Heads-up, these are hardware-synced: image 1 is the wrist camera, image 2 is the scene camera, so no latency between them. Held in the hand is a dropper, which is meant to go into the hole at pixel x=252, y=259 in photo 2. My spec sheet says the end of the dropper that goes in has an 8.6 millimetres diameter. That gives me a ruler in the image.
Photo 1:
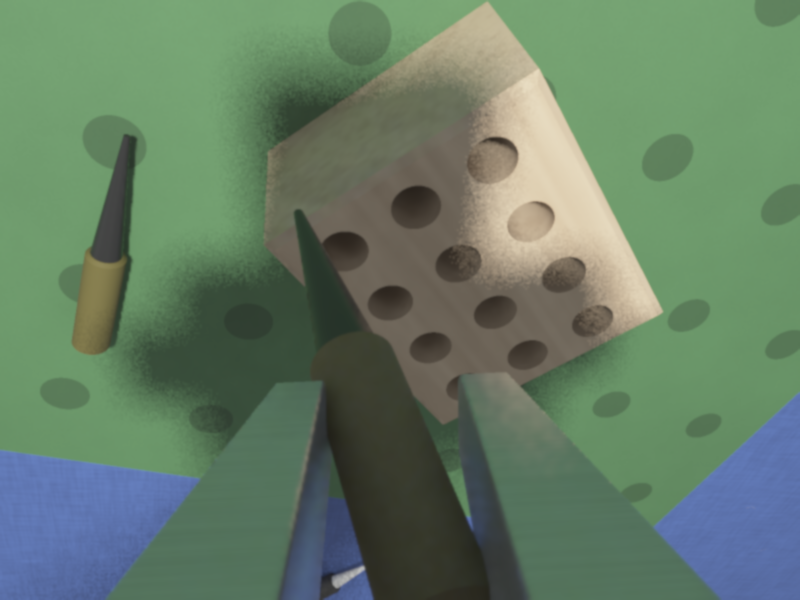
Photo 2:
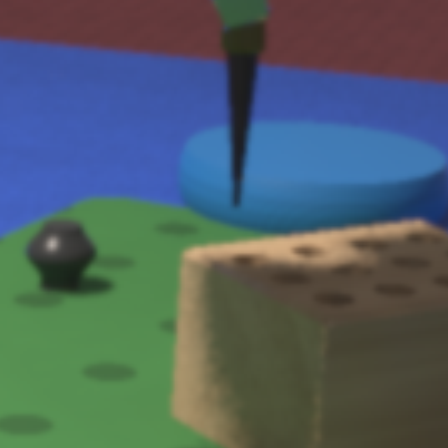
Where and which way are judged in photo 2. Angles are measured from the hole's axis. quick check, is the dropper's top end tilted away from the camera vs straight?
yes
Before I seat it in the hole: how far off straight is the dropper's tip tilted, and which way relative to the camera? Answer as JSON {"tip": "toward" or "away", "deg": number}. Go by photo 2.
{"tip": "toward", "deg": 10}
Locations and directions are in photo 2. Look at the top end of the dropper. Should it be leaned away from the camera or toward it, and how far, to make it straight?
Toward the camera, 10 degrees
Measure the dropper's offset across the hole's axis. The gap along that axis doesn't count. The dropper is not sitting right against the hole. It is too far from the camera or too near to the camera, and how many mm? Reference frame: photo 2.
Too near to the camera, by 41 mm.
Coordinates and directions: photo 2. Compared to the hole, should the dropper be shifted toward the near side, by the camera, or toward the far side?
Toward the far side, 41 mm.
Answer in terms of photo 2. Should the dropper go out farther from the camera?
Yes
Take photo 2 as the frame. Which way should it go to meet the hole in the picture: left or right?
Right
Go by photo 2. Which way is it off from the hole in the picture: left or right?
Left
